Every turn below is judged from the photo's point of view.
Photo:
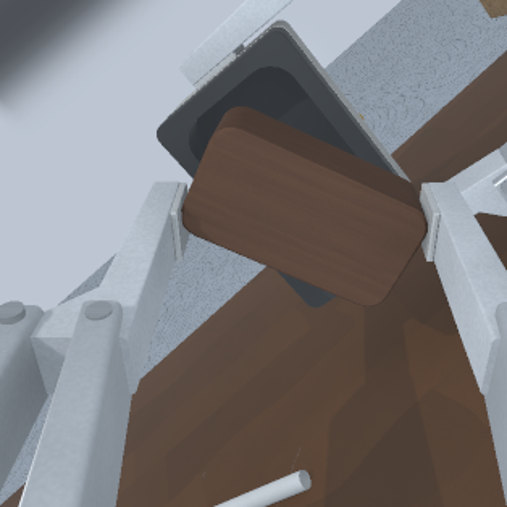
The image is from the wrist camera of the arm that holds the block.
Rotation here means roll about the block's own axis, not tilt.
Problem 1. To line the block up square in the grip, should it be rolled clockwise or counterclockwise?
Counterclockwise
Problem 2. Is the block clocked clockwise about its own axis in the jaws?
Yes
